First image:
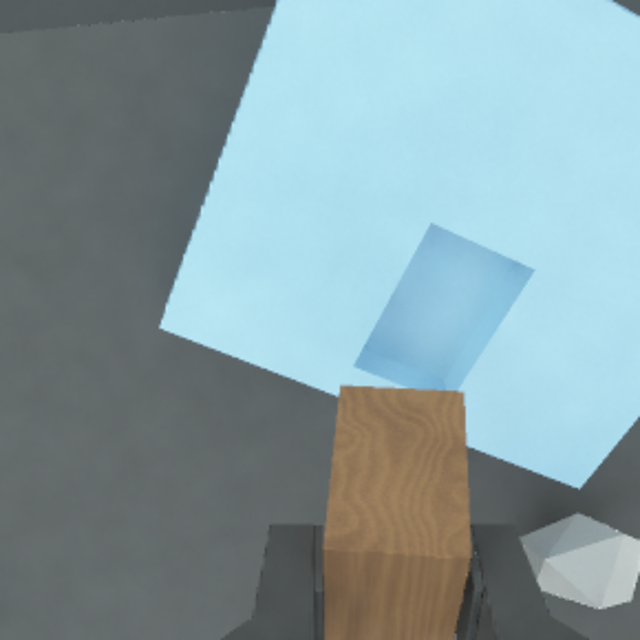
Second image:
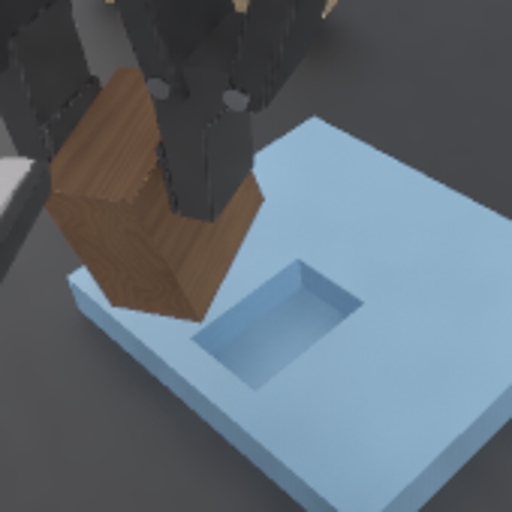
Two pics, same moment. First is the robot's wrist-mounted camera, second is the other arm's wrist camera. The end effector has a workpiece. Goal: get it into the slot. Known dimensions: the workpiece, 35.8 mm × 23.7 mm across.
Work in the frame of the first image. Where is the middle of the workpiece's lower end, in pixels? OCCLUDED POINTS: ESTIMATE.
[396, 453]

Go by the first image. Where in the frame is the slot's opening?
[440, 320]

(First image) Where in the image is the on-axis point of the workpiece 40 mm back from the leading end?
[390, 615]

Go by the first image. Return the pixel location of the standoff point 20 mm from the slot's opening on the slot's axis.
[450, 365]

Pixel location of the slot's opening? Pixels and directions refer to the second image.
[277, 320]

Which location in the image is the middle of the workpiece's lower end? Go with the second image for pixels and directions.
[190, 252]

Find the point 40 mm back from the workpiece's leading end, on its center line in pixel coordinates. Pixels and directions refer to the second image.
[124, 130]

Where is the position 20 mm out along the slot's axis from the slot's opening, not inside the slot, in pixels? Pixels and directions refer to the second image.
[267, 265]

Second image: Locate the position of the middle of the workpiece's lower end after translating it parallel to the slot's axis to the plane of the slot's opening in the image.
[215, 347]

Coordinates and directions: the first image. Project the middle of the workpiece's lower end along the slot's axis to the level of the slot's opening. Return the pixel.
[386, 369]

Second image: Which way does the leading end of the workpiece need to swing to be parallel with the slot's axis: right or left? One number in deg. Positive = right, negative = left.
-9

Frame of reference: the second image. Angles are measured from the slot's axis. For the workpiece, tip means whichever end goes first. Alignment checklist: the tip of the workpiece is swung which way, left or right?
right

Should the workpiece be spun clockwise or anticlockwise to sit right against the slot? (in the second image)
clockwise

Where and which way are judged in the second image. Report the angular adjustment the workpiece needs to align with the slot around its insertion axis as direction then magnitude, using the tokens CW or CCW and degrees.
CW 24

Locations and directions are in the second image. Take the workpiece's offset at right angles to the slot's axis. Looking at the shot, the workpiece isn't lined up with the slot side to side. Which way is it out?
Left

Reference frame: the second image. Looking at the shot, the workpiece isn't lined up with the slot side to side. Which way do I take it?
Right

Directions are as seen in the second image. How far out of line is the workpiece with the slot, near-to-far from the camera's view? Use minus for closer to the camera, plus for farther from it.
-3.9 mm

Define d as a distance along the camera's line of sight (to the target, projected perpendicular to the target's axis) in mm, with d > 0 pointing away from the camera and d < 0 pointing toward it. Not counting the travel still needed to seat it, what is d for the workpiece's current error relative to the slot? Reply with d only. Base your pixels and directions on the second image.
-3.9

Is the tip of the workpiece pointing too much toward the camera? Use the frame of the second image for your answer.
No

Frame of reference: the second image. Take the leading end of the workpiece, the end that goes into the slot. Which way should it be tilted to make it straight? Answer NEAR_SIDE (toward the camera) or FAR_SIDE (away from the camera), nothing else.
NEAR_SIDE

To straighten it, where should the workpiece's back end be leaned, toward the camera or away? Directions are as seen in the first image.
It should be leaned toward the camera.

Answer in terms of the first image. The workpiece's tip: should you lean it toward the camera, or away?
away
